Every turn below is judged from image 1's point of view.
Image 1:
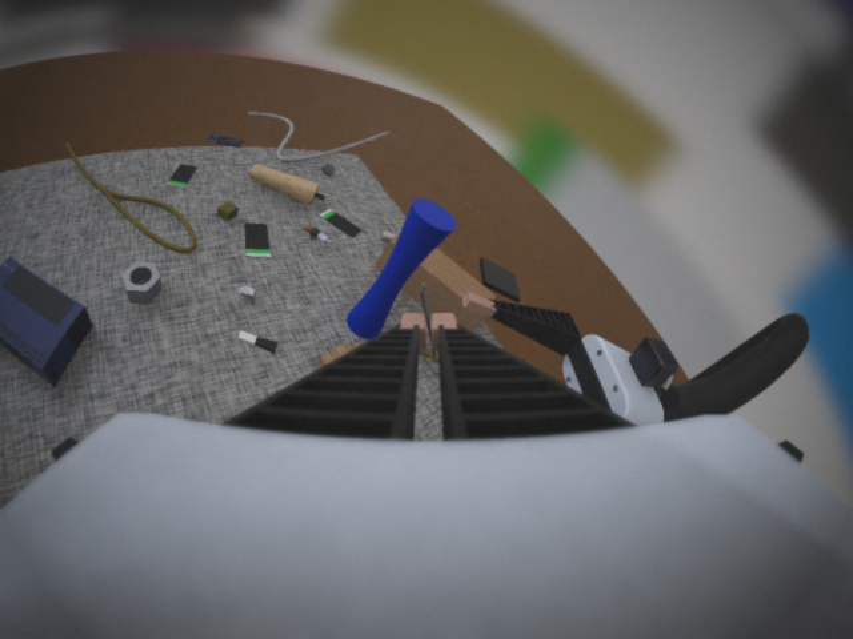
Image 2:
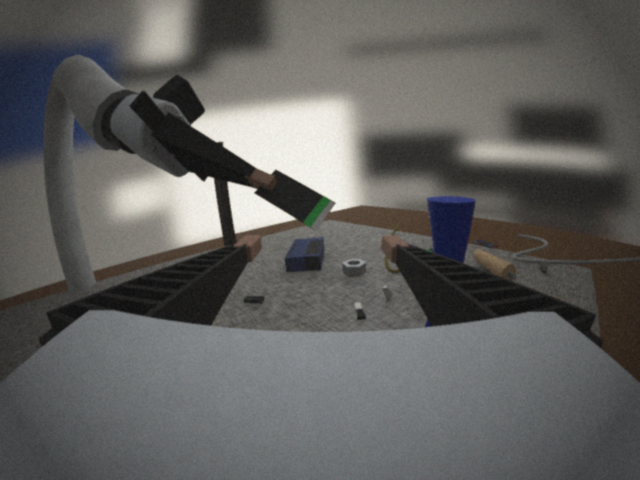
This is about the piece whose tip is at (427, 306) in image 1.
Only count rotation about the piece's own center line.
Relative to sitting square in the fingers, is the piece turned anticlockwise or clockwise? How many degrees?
12° anticlockwise
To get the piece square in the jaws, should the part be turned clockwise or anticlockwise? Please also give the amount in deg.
12° clockwise
